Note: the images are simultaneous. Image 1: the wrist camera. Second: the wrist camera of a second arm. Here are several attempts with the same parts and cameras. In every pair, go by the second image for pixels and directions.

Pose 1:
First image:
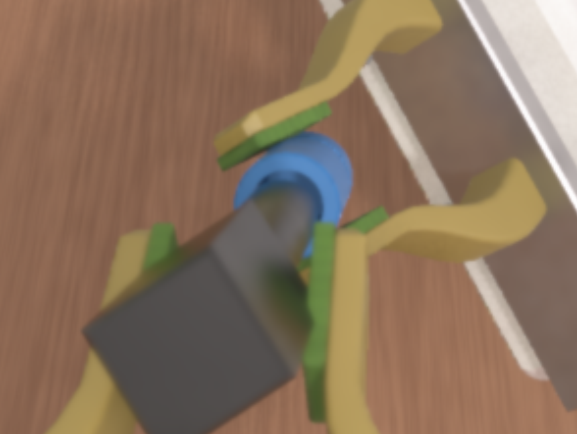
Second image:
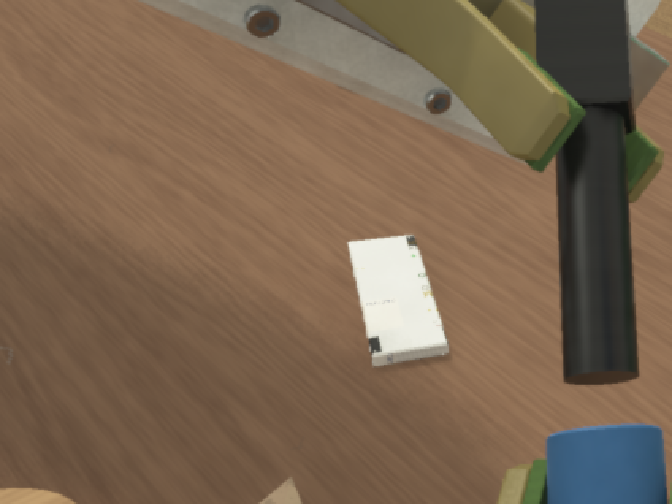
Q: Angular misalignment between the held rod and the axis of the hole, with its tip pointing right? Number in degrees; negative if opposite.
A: 0.0
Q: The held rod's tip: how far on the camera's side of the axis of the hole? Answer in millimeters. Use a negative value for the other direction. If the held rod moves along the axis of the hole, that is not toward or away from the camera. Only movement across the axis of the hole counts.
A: 0
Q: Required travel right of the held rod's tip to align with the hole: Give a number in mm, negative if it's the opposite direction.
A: 0
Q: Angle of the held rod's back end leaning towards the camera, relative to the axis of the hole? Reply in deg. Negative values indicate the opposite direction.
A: 0.0
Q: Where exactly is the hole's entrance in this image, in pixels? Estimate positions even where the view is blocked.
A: (605, 432)
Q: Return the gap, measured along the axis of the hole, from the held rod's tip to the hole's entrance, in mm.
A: 7

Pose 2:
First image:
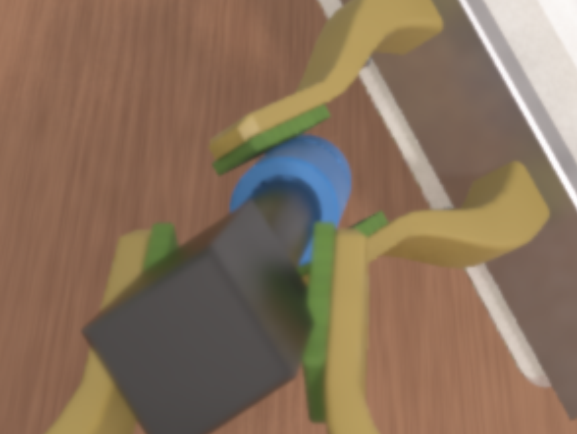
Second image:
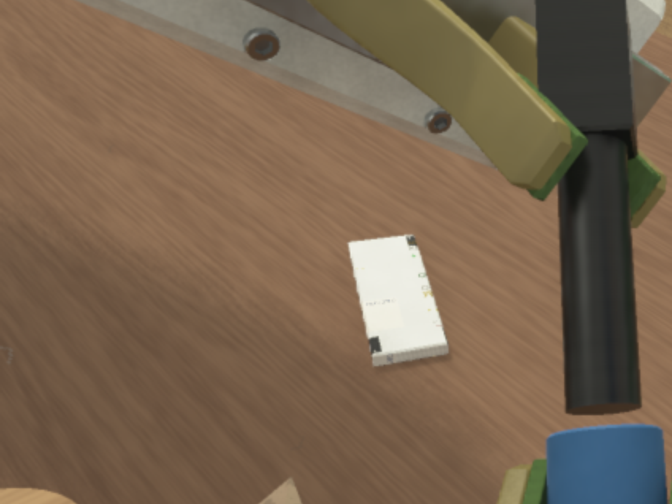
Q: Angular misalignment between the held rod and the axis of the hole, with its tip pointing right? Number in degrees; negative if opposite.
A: 0.0
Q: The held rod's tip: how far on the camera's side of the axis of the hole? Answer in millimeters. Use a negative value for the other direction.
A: 0
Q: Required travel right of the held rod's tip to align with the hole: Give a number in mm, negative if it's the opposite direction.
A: 0
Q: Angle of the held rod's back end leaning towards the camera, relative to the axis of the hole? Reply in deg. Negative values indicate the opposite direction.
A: 0.0
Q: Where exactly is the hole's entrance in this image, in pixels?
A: (605, 432)
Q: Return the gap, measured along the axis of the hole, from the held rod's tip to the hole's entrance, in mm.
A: 3
